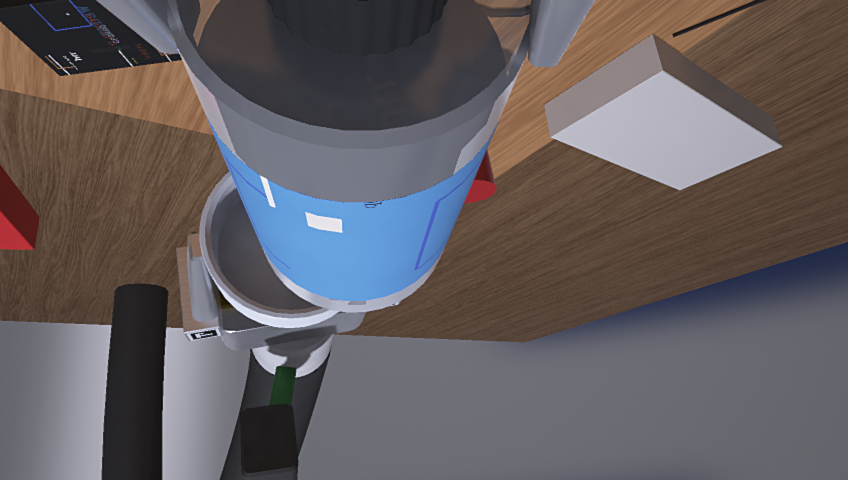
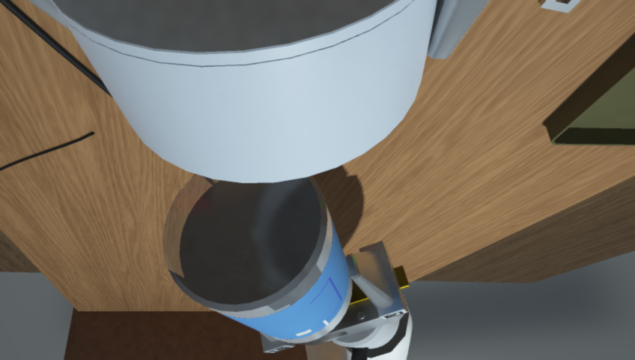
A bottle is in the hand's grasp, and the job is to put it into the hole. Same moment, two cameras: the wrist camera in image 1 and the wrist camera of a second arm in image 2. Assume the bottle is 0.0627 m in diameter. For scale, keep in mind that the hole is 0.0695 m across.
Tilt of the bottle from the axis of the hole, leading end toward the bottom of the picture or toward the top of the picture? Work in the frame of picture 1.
down
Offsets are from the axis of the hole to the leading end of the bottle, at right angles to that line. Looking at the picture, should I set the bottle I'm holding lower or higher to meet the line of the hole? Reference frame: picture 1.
higher
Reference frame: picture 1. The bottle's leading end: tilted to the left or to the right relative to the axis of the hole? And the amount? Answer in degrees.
right, 7°
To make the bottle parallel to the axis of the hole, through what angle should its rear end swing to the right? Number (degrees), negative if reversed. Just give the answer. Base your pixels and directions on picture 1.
7
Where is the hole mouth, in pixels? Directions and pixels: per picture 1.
[293, 230]
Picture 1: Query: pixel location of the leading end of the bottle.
[355, 224]
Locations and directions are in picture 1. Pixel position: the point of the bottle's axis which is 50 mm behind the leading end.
[355, 152]
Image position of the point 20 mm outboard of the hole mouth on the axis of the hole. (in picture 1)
[294, 217]
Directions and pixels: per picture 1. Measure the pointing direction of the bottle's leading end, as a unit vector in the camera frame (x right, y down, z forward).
[-0.11, 0.36, 0.93]
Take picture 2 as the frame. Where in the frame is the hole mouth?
[271, 59]
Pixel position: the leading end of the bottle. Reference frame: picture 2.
[241, 222]
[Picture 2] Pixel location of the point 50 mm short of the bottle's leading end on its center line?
[275, 259]
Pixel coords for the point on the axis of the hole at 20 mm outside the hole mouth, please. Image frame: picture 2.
[281, 110]
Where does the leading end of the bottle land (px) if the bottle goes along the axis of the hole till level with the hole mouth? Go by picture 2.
[191, 105]
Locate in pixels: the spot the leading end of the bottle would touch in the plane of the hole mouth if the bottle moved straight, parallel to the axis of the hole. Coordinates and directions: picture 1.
[338, 262]
